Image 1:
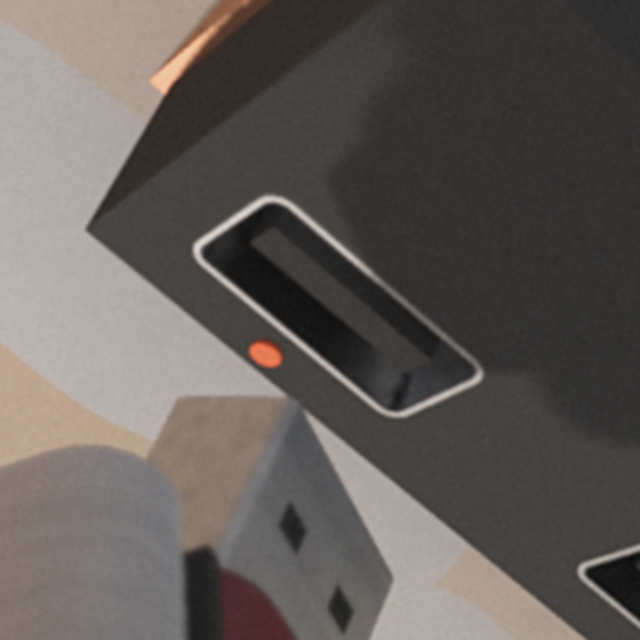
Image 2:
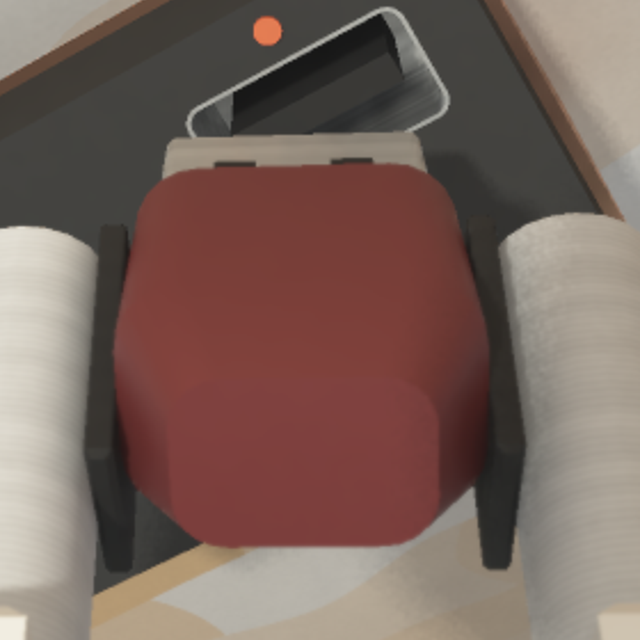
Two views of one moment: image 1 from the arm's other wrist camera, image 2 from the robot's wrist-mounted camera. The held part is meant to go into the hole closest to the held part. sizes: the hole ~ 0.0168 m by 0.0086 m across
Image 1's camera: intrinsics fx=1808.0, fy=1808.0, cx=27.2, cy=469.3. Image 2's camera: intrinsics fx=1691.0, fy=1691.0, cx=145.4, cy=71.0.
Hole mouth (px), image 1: (336, 311)
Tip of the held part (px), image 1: (288, 489)
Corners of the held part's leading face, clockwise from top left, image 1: (172, 393), (297, 393), (399, 581), (281, 573)
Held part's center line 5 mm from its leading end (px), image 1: (257, 558)
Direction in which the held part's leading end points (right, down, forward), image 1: [0.42, -0.76, 0.50]
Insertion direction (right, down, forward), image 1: [0.43, -0.76, 0.49]
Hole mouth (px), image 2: (316, 112)
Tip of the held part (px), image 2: (293, 190)
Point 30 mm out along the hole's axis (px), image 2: (330, 294)
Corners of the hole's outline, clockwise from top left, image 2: (184, 118), (392, 5), (450, 106), (244, 214)
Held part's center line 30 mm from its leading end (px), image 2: (302, 430)
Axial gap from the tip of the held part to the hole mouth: 12.4 mm
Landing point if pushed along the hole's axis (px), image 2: (291, 125)
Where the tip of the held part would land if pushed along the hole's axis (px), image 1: (361, 332)
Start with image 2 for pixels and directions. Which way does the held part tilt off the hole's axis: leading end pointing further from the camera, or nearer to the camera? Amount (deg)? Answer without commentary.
0 degrees
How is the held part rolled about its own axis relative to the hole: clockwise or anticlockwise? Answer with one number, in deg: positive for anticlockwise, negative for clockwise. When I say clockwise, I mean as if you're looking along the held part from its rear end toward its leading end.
-28
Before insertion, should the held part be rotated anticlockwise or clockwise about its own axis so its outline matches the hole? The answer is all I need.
Anticlockwise
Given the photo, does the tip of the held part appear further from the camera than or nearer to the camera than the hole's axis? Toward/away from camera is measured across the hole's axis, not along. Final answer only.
Further
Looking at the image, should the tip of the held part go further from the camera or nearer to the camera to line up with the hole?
Nearer
